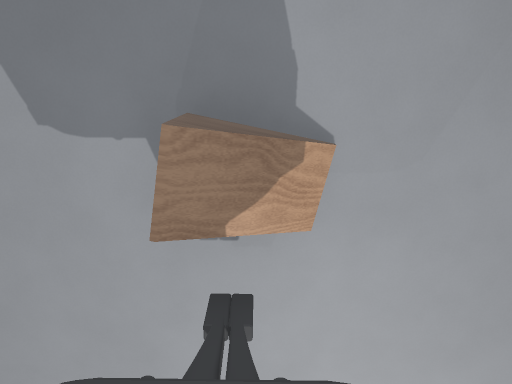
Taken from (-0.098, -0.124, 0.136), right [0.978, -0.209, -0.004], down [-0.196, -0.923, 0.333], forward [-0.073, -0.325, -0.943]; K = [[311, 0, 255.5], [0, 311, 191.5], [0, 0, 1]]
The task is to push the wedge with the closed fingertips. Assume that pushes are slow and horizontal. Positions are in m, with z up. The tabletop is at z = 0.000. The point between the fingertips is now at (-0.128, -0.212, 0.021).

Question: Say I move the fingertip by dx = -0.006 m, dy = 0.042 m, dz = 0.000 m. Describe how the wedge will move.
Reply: It slides, and turns clockwise by about 10° (seen from above).

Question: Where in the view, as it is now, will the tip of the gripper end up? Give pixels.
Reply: (192, 218)

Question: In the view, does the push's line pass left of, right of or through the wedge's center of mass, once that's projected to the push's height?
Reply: Left of it

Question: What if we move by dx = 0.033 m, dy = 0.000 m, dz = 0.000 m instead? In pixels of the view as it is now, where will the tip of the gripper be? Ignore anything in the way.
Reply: (304, 287)

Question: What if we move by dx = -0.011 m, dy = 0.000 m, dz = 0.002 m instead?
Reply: (207, 307)
